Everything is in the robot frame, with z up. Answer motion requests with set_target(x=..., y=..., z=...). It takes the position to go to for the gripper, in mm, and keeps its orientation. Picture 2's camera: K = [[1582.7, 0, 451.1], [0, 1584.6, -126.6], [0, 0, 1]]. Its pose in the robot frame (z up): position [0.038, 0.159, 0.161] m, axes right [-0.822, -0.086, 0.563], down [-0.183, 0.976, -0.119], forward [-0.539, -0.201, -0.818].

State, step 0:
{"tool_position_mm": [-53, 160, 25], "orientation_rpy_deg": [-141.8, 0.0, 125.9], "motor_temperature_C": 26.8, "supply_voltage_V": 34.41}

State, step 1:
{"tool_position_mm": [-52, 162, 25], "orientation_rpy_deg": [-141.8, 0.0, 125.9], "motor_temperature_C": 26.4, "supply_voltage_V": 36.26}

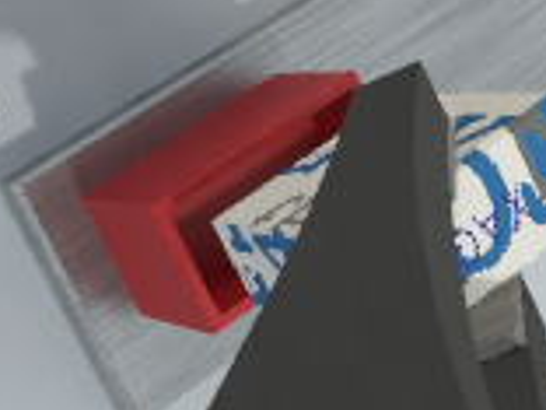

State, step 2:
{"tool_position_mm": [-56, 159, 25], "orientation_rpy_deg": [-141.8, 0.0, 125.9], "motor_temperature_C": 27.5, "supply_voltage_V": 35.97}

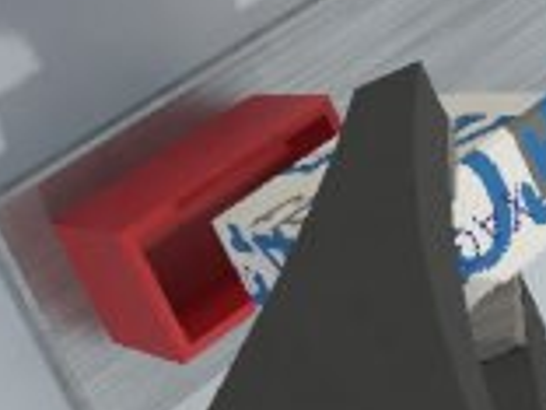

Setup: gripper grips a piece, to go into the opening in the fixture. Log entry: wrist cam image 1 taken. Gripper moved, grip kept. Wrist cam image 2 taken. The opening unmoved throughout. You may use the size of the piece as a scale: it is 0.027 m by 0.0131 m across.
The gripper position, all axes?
[-56, 159, 25]
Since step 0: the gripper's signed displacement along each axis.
[-3, -1, 0]
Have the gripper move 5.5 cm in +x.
set_target(x=-1, y=159, z=25)
